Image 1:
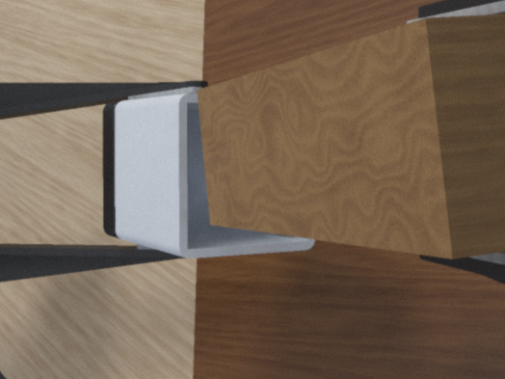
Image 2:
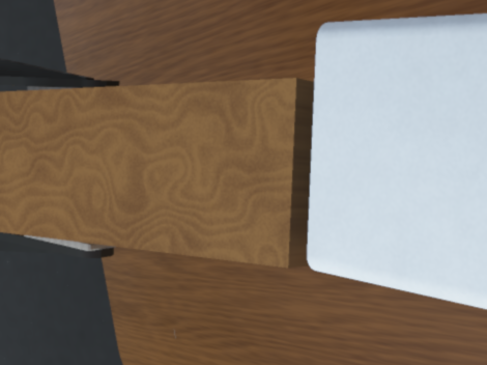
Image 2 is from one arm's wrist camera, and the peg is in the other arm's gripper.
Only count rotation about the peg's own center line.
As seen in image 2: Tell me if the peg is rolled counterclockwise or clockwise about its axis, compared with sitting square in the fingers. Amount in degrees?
4.6° clockwise
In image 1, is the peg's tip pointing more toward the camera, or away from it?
away
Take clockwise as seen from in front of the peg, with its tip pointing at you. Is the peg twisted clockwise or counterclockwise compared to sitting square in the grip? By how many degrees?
4.6° clockwise
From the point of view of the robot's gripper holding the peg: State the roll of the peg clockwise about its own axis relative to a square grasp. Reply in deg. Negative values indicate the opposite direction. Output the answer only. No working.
-4.6
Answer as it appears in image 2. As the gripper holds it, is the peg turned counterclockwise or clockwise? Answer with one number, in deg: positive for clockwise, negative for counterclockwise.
+4.6
